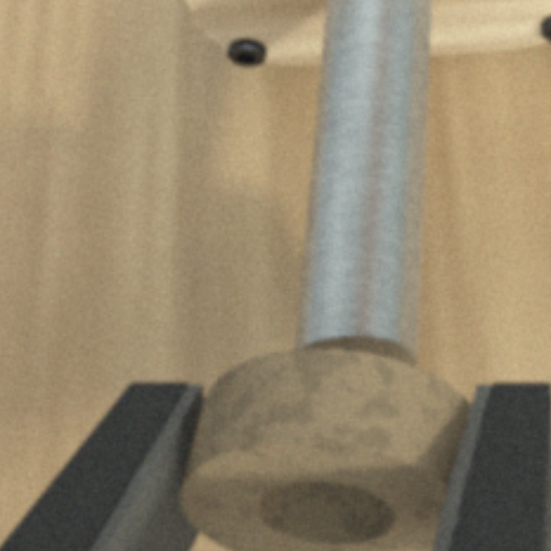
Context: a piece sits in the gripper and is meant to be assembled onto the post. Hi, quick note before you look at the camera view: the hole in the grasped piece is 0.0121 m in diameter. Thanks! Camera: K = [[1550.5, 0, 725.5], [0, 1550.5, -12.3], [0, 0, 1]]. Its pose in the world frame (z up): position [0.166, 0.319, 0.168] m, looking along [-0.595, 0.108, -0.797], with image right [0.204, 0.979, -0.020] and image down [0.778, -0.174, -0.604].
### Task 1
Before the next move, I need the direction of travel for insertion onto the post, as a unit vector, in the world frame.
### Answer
[-0.99, 0.12, 0.00]
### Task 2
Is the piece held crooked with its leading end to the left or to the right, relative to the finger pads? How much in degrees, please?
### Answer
0 deg
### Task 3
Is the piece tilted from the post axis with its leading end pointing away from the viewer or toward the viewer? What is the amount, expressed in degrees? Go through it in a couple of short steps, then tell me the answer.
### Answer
Leading end at [344, 420]
10 mm back along its center line: [325, 522]
If it were straight, that would be at [337, 527]
The difference has a component of 4.4 px toward the viewer
At about 3.82 px/mm, that's 4.4 / 3.82 = 1.2 mm
Its rear end leans asin(1.2 / 10) = 7° that way, so its leading end points away from the viewer
Answer: 7 deg away
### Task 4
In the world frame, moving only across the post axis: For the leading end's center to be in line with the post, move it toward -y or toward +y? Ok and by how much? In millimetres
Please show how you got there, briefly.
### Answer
Move to the right ≈ 0.7 mm, along [0.12, 0.97, -0.23]
Move away from the viewer ≈ -0.3 mm, along [-0.03, -0.23, -0.97]
y: 0.7 × 0.97 + -0.3 × -0.23 = 0.7 mm
Answer: 0.7 mm +y
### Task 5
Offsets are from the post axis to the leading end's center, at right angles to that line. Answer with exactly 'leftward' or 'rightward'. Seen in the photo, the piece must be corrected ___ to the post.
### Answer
rightward
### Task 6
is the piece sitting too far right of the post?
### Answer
no
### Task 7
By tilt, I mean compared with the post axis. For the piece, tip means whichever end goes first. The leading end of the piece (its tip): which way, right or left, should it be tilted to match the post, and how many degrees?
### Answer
Left, 6°
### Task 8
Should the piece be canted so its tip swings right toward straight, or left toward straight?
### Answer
Left
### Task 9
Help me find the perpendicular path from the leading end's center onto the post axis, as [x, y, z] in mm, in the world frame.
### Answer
[0.1, 0.7, 0.1]
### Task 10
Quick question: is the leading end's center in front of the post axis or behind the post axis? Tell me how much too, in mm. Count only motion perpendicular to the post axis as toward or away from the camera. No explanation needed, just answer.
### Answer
0.3 mm behind
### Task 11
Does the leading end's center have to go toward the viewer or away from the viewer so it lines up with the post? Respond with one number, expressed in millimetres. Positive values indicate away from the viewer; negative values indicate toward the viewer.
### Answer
-0.3
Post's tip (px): [355, 361]
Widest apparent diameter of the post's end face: 123 px
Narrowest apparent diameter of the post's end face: 51 px
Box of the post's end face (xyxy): [293, 335, 417, 386]
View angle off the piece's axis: 61 deg
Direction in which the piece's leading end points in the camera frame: [0.00, -0.71, 0.71]
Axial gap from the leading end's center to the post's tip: 5.7 mm
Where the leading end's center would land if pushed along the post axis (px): [348, 362]
